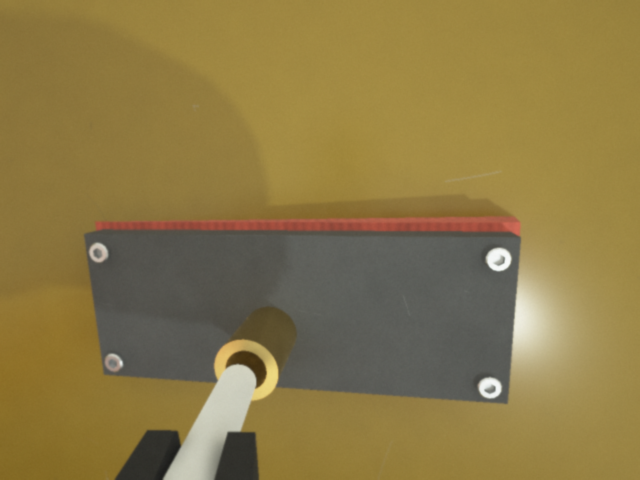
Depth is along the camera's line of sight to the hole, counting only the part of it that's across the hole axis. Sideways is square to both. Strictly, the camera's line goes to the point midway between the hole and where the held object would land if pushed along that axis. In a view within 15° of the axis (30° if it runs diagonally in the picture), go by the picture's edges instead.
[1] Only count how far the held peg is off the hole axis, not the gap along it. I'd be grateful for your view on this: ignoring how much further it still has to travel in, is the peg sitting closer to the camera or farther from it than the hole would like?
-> farther
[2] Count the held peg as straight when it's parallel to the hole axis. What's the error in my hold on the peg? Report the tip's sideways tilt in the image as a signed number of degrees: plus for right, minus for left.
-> -4°
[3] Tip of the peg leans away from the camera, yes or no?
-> Yes
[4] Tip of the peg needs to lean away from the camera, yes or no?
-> No
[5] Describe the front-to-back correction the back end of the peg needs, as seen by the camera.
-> Leaning away from the camera
